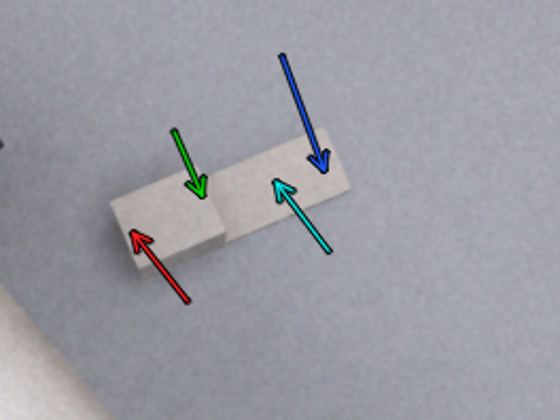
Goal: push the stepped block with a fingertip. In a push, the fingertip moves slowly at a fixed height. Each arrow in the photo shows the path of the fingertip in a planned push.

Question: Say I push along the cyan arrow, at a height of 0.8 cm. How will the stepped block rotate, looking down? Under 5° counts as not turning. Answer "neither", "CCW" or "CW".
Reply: CCW
